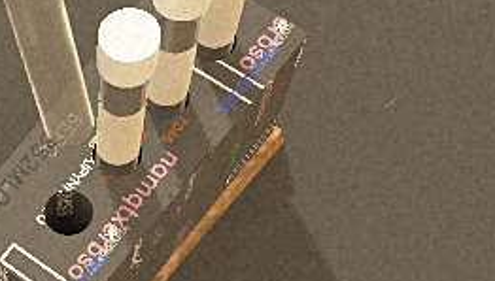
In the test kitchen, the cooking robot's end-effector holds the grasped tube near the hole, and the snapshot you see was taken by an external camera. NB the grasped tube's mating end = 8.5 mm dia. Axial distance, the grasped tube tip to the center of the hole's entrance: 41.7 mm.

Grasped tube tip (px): (70, 127)
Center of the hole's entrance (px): (68, 212)
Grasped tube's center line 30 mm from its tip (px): (41, 26)
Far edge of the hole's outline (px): (68, 190)
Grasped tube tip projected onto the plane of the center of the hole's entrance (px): (68, 212)
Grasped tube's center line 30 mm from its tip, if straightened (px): (71, 46)
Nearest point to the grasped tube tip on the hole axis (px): (70, 127)
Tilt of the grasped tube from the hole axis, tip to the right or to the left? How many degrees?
Right, 9°
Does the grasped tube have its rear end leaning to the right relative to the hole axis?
No
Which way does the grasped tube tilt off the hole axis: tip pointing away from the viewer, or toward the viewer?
Toward
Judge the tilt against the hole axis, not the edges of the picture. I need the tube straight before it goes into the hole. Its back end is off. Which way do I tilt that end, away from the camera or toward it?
Toward the camera.
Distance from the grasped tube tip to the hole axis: 0 mm
